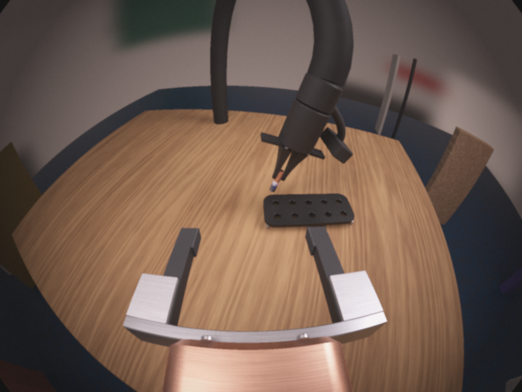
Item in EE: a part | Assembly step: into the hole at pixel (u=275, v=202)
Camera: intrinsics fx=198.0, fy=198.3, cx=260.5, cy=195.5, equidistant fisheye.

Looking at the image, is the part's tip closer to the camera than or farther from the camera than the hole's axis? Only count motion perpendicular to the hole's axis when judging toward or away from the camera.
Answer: Farther
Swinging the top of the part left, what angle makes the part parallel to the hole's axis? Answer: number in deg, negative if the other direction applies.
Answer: 17.7
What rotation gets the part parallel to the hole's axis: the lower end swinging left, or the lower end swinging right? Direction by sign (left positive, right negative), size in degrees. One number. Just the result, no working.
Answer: -17.7
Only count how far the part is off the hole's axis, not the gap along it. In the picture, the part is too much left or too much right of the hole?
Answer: Too much left
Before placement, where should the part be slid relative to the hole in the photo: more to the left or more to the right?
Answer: It should be slid more to the right.
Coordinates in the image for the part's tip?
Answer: (272, 190)
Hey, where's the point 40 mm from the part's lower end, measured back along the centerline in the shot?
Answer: (280, 172)
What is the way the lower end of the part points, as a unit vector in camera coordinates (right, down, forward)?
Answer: [-0.32, 0.71, 0.63]
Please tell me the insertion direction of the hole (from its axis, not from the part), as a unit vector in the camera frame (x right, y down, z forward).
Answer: [-0.01, 0.72, 0.70]
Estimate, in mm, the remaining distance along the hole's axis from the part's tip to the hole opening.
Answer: Hard to tell from this far: probably 0 to 19 mm. A closer look would settle it.
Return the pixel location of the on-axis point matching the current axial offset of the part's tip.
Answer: (276, 196)
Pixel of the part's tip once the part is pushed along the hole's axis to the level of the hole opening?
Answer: (271, 196)
